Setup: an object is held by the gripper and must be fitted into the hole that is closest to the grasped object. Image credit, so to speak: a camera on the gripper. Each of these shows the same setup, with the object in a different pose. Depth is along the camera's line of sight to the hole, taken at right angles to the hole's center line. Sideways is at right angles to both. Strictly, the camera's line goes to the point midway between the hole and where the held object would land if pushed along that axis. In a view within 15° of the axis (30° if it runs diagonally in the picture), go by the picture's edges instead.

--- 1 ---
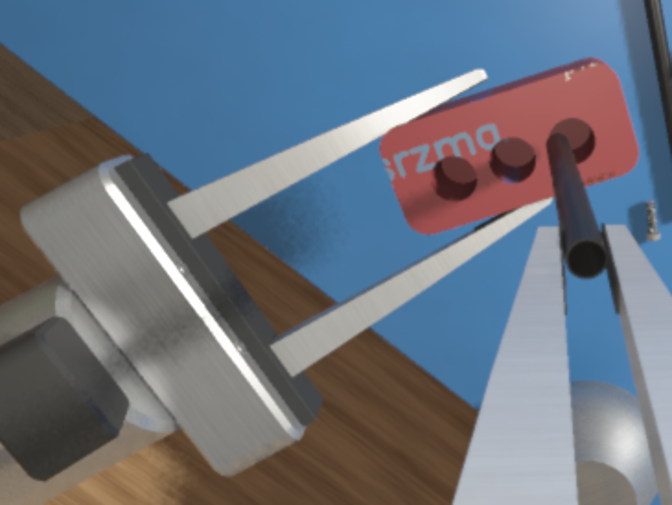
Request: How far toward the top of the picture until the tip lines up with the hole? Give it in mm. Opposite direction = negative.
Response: -0.1

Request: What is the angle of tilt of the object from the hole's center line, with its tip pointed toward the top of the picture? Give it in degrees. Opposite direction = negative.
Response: 0

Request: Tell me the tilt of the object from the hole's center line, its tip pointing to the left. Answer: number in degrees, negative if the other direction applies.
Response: 1

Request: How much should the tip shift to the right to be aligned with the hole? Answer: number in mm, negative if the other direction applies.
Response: 5.2
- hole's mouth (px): [571, 141]
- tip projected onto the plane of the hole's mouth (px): [557, 141]

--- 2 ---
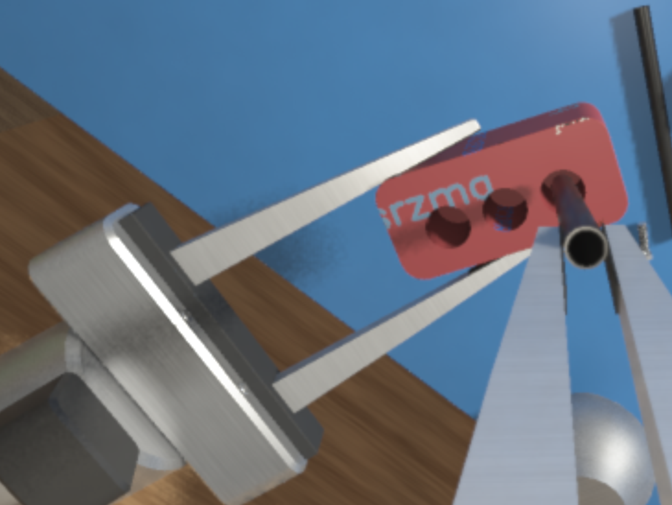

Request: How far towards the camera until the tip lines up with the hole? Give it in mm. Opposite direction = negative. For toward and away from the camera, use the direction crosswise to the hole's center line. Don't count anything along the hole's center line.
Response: -4.9

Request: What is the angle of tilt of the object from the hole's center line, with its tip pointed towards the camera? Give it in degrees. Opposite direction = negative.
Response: -10

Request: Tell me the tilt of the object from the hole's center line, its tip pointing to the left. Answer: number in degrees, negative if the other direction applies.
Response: 2
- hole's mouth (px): [562, 192]
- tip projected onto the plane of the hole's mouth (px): [561, 179]

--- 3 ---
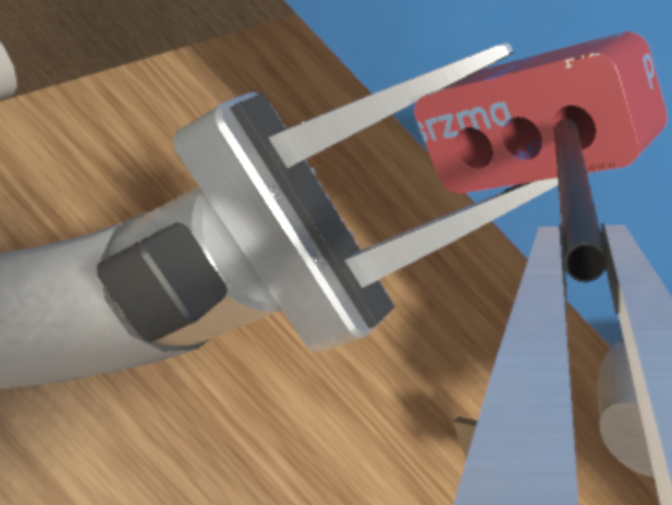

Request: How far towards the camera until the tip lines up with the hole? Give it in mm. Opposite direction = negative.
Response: -1.3

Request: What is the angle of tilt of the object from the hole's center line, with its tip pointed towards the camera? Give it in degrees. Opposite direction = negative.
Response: -26

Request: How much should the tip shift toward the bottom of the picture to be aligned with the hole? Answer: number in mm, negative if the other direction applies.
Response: 1.2
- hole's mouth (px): [574, 128]
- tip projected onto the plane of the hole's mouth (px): [574, 123]

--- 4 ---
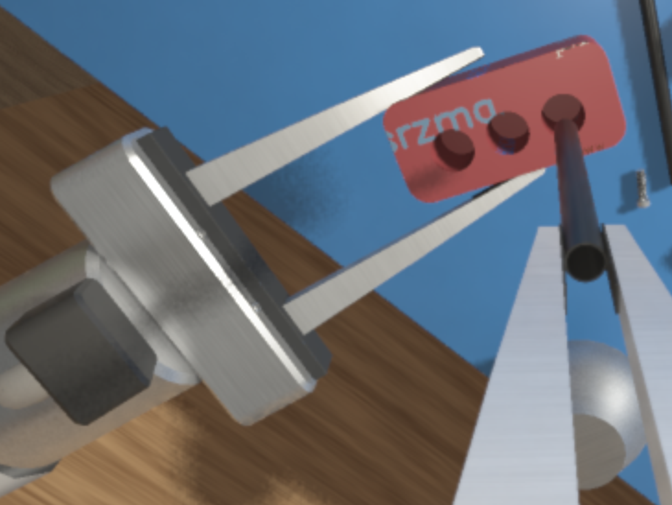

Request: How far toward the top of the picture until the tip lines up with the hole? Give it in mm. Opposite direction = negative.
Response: 0.0

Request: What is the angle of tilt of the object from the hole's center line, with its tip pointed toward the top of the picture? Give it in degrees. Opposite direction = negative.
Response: 0

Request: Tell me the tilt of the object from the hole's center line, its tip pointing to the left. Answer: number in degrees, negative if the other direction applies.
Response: 0

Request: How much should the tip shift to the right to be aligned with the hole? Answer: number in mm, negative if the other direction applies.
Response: 0.0
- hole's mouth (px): [563, 115]
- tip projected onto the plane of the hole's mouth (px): [563, 115]

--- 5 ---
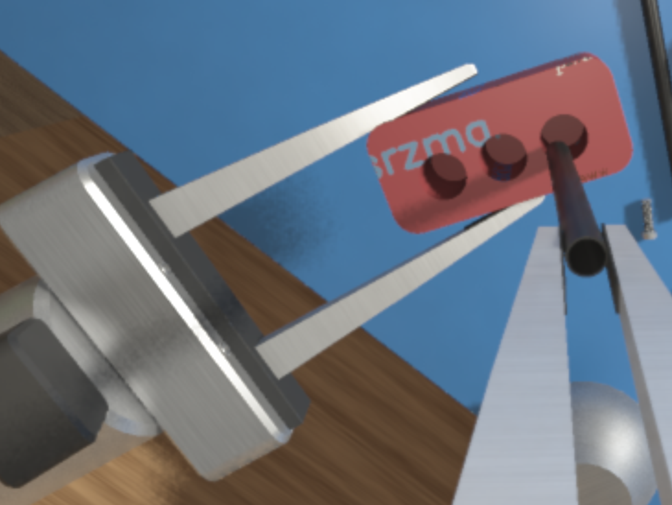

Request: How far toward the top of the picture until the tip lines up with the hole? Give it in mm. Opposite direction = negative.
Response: 4.7

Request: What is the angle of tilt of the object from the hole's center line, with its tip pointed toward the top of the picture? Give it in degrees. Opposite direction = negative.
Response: -1

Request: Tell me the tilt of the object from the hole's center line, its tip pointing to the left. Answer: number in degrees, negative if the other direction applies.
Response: 1

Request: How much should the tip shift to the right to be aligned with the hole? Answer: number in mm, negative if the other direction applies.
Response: 2.2
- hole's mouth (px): [564, 138]
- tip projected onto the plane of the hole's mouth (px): [557, 152]

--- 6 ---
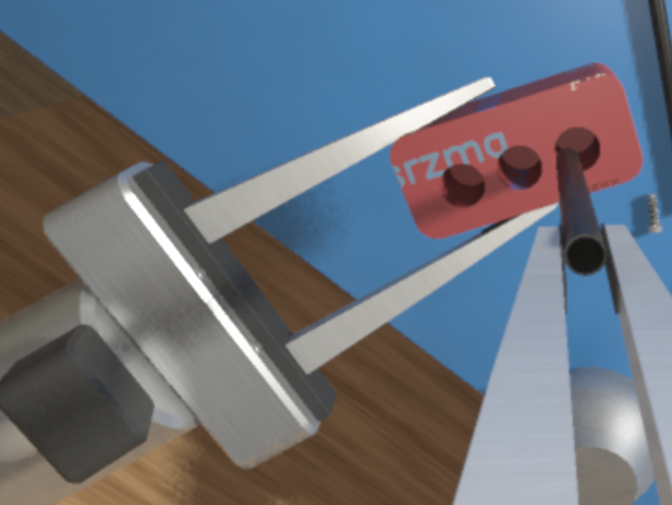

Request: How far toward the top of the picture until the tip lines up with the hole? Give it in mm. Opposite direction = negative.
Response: 0.5

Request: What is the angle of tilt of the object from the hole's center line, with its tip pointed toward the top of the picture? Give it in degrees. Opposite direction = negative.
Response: -5

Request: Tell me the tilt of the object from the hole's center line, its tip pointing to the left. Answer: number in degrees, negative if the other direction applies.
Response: 0

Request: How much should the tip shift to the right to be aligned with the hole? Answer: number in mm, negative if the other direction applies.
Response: 4.1
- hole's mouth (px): [577, 149]
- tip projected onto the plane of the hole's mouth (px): [566, 151]
